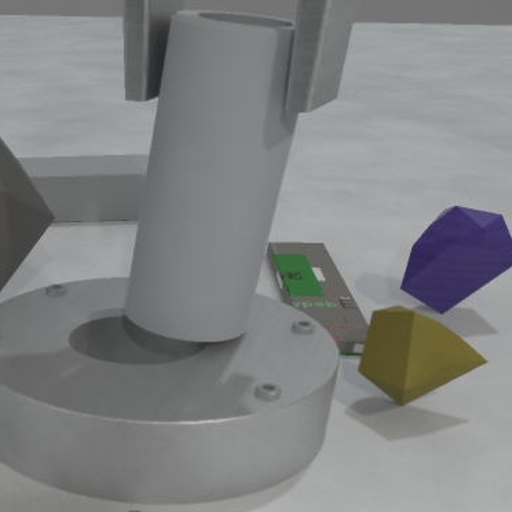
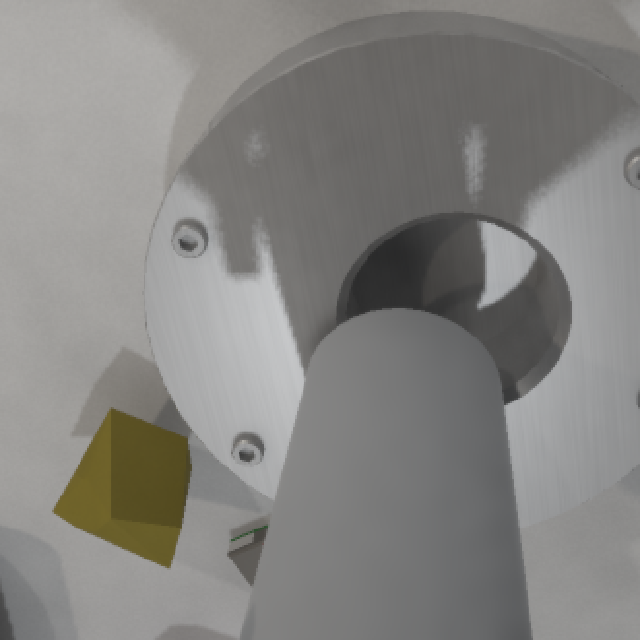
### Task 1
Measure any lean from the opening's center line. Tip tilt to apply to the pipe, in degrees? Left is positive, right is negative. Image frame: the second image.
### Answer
+5°
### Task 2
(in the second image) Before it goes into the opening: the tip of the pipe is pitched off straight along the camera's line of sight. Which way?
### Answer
Toward the lens
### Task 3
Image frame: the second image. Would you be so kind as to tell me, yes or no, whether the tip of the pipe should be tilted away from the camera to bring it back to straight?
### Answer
Yes
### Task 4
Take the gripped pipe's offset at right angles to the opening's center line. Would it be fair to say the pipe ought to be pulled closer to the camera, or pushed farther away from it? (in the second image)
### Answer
pulled
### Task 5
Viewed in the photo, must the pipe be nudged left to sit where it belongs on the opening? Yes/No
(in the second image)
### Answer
No
